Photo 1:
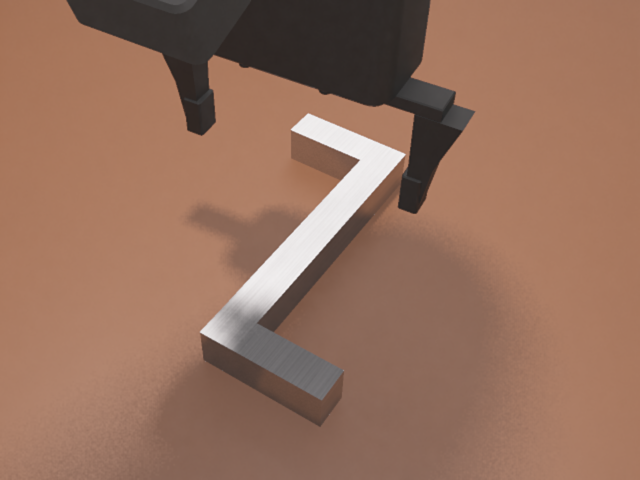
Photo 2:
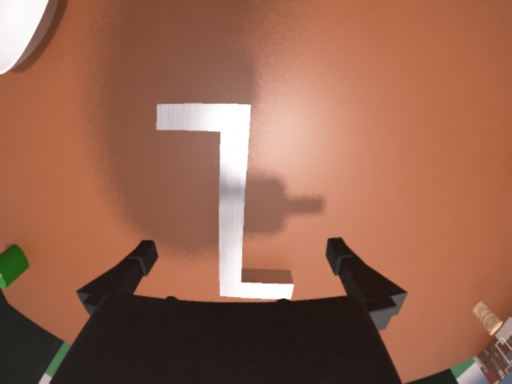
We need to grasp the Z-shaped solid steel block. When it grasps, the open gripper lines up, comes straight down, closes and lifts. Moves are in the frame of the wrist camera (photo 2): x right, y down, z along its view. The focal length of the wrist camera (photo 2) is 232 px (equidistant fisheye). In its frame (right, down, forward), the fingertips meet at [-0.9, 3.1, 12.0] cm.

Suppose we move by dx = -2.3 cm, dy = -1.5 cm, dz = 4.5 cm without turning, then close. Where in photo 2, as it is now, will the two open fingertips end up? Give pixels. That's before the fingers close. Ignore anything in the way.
[152, 214] and [276, 212]

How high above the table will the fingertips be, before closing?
1.0 cm

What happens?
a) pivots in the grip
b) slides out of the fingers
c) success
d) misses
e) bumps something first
c

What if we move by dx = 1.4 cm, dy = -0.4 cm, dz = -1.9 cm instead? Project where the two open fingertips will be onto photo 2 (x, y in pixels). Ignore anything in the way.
[167, 253] and [365, 247]

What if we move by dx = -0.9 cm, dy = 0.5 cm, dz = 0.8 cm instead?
[150, 253] and [307, 253]

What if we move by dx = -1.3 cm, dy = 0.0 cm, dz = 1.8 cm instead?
[149, 241] and [297, 241]

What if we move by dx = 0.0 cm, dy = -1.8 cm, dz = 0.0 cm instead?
[155, 217] and [327, 214]
